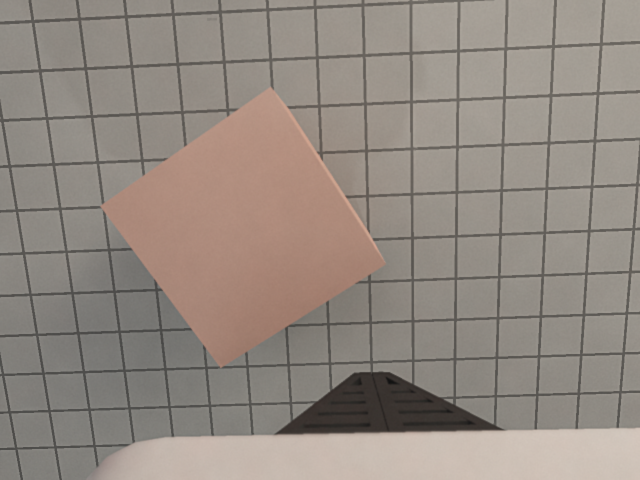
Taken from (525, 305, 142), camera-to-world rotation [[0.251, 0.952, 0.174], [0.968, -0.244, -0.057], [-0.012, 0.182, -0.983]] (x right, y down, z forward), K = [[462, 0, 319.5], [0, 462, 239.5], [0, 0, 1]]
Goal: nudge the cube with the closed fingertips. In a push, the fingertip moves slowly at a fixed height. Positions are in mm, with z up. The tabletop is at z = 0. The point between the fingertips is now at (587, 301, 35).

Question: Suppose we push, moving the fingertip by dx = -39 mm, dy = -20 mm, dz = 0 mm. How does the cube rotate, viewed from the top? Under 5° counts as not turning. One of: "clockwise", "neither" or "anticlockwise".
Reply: clockwise

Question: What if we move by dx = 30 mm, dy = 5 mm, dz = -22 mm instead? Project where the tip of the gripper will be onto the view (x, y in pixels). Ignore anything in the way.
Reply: (401, 443)

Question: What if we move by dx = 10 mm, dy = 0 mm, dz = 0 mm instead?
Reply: (380, 433)
